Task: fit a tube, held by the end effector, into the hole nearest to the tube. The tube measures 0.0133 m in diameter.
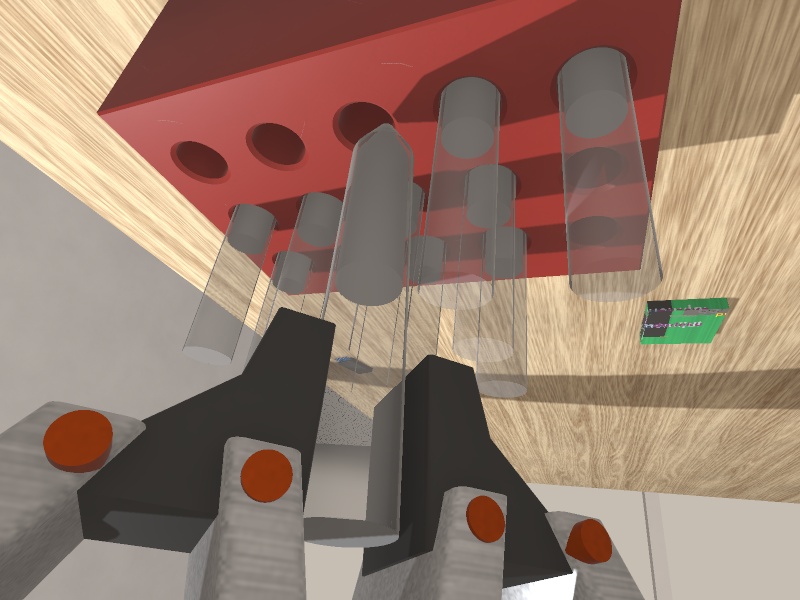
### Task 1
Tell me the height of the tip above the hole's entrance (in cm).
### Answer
0.32 cm
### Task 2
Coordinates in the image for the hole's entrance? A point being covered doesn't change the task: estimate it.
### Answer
(366, 130)
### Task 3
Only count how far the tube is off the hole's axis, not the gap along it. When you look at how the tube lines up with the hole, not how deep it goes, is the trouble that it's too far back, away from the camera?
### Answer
No
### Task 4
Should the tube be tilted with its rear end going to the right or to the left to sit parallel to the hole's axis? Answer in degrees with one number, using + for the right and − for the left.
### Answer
-2
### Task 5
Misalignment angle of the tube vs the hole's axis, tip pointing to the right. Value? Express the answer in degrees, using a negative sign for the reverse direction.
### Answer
-2
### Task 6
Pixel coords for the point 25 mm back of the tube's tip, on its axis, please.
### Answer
(378, 197)
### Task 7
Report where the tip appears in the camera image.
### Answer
(386, 129)
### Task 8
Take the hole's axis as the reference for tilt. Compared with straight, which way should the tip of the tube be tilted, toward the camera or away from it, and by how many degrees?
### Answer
Toward the camera, 12°
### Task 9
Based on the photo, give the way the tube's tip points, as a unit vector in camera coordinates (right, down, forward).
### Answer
[0.04, -0.77, 0.64]
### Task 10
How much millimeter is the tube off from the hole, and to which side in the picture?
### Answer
4.7 mm to the right
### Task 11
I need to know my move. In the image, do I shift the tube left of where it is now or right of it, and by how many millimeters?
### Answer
Left of it, 4.7 mm
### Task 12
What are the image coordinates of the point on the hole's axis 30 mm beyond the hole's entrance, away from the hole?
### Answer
(343, 228)
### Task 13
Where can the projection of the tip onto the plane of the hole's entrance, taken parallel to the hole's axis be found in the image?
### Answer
(388, 120)
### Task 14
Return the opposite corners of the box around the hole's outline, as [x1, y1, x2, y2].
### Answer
[337, 105, 394, 152]
